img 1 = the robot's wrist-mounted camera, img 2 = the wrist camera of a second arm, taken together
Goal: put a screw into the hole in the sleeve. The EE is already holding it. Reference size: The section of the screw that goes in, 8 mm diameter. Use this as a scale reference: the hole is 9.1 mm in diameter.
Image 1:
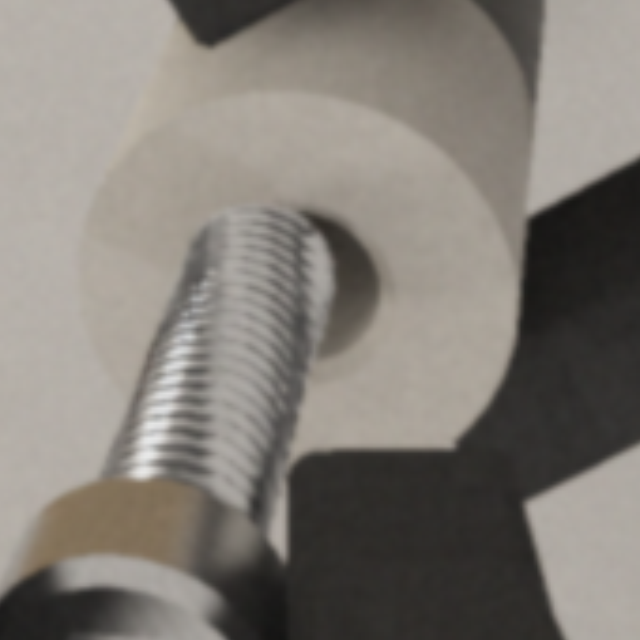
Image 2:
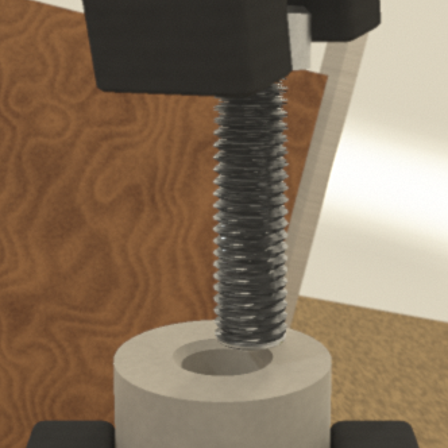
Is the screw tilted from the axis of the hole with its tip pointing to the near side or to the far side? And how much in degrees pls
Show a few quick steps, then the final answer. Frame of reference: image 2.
Tip at (250, 338)
20 mm back along its center line: (250, 155)
If it were straight, that would be at (251, 155)
The difference has a component of 0.5 px to the far side
At about 1.46 px/mm, that's 0.5 / 1.46 = 0.3 mm
Its tail end leans asin(0.3 / 20) = 1° that way, so its tip points to the near side
=> 1 deg to the near side
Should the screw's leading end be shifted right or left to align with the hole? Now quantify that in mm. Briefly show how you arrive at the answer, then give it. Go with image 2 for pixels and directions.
Tip at (250, 338), hole at (222, 356)
Gap along the axis ≈ 2.1 mm
Pushed straight in, it lands at (250, 356)
Its miss has a component of 28.0 px right
Scale that way ≈ 9.2 px/mm
Offset = 28.0 / 9.2 = 3.0 mm
=> 3.0 mm left
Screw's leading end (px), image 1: (260, 266)
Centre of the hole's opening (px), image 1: (293, 295)
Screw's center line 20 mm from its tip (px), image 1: (191, 482)
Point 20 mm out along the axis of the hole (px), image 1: (236, 506)
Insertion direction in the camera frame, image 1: [0.18, -0.32, 0.93]
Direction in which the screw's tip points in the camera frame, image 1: [0.20, -0.33, 0.92]
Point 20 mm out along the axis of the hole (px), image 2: (222, 175)
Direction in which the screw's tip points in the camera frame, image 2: [0.01, 0.99, 0.16]
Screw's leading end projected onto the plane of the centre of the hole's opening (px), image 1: (266, 247)
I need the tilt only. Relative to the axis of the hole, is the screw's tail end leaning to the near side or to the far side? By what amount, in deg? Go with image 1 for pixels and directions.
1 deg to the far side
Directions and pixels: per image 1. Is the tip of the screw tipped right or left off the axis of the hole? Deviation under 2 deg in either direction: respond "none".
none
